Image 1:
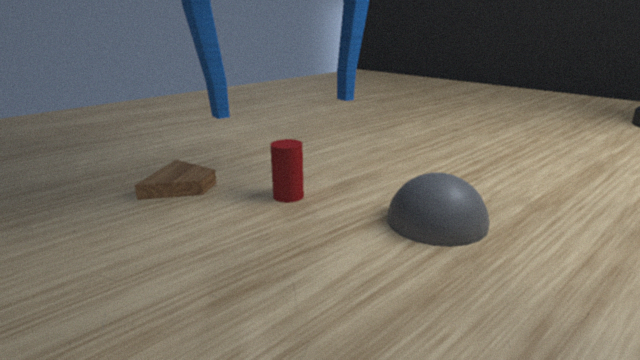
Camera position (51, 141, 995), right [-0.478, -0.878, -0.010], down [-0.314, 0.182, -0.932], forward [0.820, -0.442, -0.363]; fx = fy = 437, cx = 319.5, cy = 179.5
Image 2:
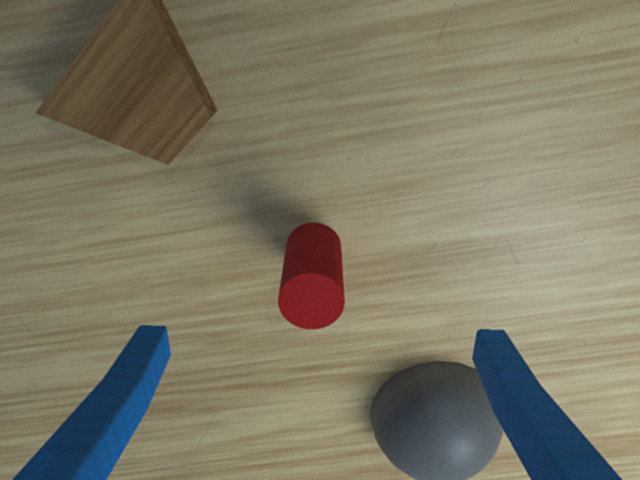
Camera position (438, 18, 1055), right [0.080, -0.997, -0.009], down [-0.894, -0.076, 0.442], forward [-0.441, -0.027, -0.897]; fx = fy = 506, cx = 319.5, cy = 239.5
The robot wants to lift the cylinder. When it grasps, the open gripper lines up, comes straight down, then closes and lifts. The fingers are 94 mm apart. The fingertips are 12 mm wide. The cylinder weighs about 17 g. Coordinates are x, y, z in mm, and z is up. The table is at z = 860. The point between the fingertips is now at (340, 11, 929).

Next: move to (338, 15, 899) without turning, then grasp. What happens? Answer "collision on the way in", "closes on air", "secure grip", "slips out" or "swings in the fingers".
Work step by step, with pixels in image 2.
Open fingertips: (181, 294) and (440, 297)
Their height above the table: 39 mm
Way in: clear.
The fingers overlap it by 4 mm from their tips.
Width at the pads: 23 mm
Once gripped, the pads press on it head-on.
Weight: about 17 g
Center of mass: (312, 272), 0 mm horizontally from the middle of where it's gripped
The pads can hold that.
Answer: secure grip

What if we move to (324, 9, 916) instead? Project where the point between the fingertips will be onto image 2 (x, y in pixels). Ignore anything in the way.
(324, 357)
